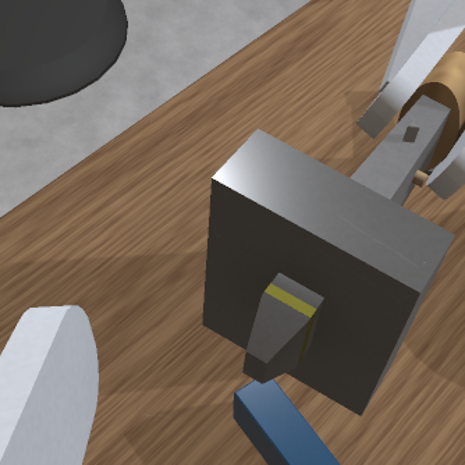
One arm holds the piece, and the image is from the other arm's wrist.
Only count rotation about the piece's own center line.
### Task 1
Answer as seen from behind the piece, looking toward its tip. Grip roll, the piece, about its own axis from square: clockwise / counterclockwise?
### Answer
Clockwise
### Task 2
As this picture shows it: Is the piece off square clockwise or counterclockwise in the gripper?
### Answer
Counterclockwise
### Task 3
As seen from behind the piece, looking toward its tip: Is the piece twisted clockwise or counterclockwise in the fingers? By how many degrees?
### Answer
Clockwise, 18 deg
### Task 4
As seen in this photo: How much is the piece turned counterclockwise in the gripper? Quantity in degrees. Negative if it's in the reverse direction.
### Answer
18
